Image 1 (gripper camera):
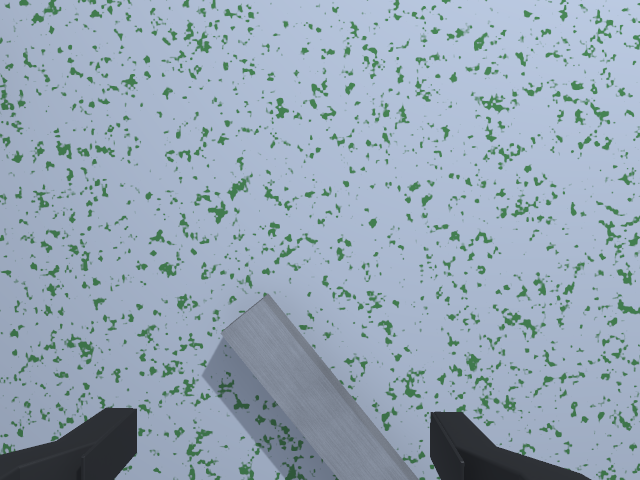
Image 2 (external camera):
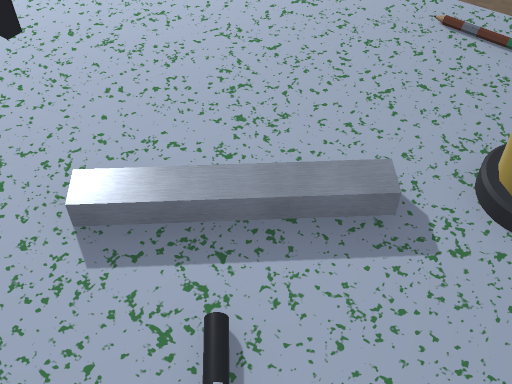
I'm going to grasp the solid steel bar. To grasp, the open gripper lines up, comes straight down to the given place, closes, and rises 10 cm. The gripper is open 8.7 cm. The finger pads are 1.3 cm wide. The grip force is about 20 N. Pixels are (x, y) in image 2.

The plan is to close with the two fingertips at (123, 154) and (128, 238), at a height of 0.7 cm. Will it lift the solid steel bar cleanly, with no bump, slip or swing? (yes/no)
no
